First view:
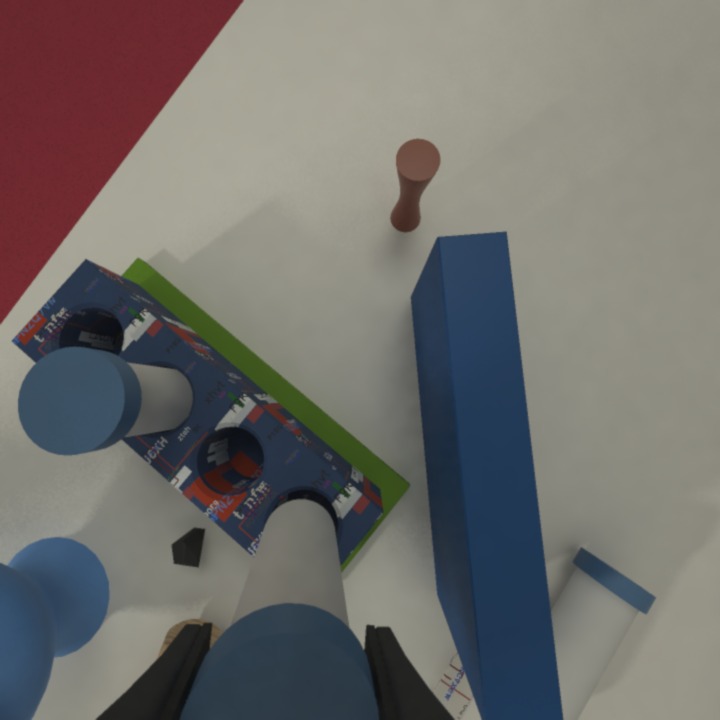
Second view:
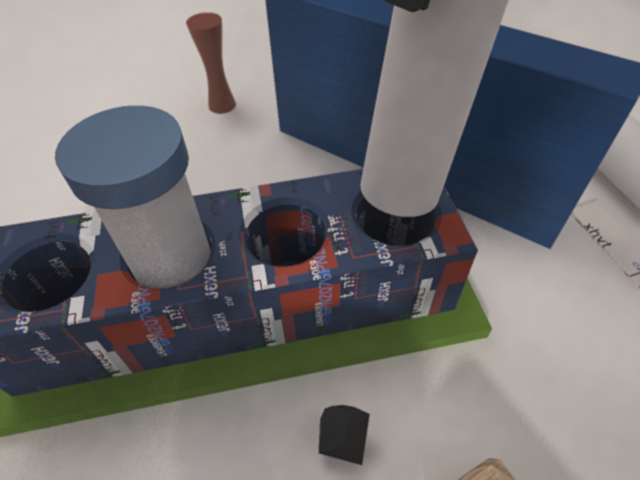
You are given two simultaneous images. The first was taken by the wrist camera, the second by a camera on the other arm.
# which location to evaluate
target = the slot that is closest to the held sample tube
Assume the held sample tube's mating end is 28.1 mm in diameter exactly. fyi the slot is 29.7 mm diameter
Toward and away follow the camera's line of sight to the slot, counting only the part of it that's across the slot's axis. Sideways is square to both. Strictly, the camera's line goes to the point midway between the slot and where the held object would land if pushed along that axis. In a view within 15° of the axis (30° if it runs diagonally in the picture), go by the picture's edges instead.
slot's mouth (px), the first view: [303, 526]
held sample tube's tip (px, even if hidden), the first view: [299, 534]
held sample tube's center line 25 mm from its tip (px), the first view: [296, 564]
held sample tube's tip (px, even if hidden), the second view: [399, 191]
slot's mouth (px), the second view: [396, 211]
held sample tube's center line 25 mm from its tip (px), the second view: [415, 132]
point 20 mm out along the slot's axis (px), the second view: [402, 171]
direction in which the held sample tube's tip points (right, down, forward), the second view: [-0.08, 0.69, 0.71]
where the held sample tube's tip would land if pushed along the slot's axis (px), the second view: [396, 210]
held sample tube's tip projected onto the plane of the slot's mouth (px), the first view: [303, 526]
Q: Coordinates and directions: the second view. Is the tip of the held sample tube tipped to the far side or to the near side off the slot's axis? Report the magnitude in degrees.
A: 6 deg to the near side
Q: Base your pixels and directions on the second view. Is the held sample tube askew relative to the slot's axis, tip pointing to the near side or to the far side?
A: near side
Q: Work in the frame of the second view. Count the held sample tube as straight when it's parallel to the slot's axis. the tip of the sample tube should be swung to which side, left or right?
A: right
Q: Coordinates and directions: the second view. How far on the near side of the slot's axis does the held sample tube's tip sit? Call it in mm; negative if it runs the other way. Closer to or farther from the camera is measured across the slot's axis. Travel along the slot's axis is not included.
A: -0.3
